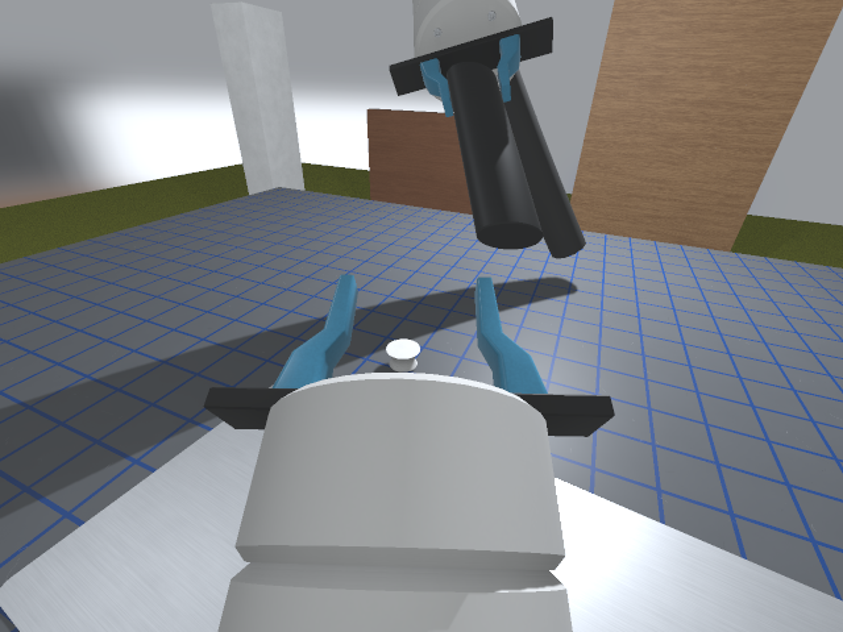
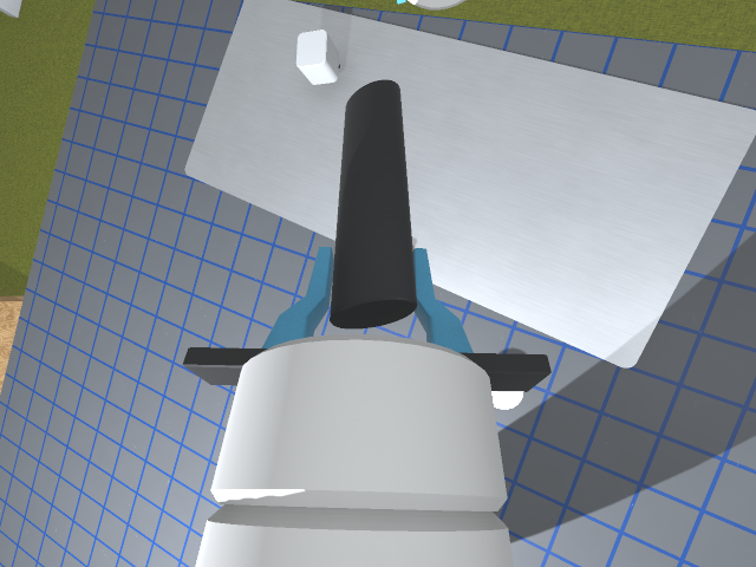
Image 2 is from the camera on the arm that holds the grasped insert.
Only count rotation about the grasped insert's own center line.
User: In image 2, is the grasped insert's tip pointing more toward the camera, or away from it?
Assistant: Away
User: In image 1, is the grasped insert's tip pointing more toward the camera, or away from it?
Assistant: Toward
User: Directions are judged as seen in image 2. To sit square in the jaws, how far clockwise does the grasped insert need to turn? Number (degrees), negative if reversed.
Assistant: 29
